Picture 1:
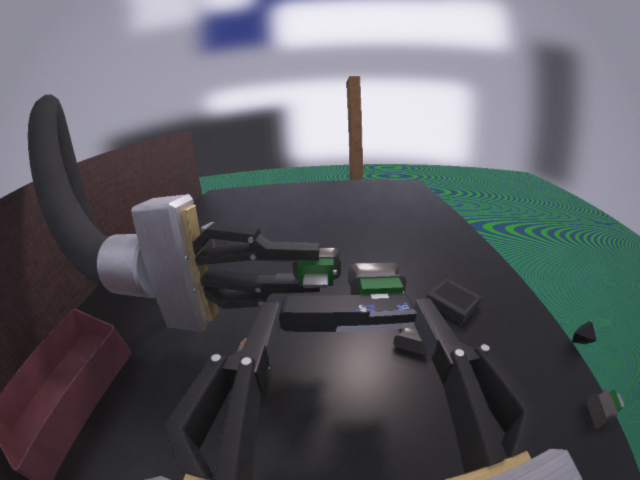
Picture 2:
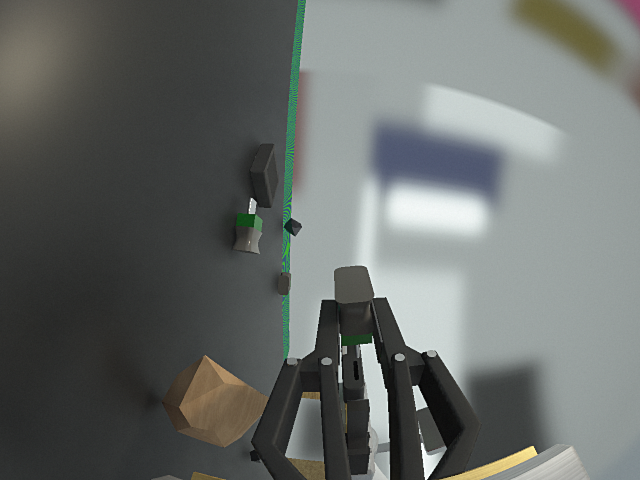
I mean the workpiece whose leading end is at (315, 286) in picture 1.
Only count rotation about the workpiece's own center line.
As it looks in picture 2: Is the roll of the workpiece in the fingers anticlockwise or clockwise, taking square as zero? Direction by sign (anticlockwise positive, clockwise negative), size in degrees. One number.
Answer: 0.0
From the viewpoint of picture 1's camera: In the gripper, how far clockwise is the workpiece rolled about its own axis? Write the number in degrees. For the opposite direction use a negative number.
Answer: 0.0
